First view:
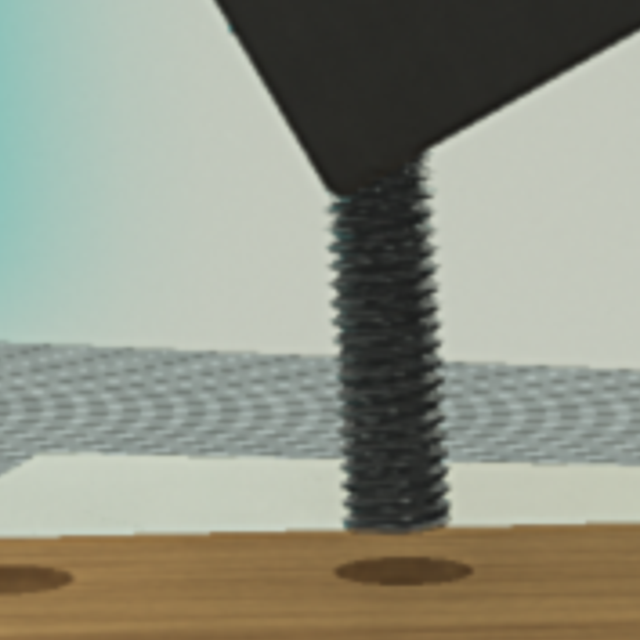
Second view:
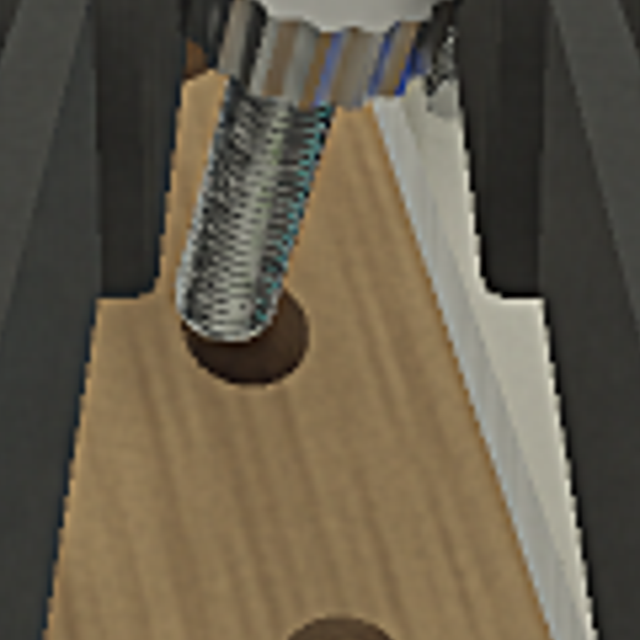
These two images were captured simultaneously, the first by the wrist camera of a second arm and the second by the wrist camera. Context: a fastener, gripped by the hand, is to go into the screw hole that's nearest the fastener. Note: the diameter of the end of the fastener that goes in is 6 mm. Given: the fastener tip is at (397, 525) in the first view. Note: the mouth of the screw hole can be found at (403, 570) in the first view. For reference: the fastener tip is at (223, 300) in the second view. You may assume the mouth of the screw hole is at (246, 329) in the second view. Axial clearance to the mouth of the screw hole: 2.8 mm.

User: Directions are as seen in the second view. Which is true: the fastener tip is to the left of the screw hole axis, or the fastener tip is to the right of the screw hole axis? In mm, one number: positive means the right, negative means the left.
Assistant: -1.7
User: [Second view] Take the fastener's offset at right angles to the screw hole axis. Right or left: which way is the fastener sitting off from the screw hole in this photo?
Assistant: left
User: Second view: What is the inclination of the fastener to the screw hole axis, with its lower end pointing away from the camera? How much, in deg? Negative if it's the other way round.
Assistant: -3
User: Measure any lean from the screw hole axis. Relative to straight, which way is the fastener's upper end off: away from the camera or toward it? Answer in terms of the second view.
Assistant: Its upper end is off away from the camera.
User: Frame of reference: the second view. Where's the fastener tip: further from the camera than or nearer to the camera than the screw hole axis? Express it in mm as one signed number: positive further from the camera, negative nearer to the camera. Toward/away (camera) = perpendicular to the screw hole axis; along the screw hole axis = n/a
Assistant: -0.4
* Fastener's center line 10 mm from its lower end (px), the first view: (387, 337)
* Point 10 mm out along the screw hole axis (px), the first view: (404, 386)
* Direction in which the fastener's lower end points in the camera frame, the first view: [0.09, 0.96, 0.27]
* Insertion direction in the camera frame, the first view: [0.03, 0.96, 0.29]
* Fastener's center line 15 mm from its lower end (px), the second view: (270, 136)
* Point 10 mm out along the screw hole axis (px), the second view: (277, 234)
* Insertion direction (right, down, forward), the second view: [-0.19, 0.67, 0.72]
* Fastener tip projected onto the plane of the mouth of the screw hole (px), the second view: (215, 326)
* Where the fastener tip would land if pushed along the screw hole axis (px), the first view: (397, 577)
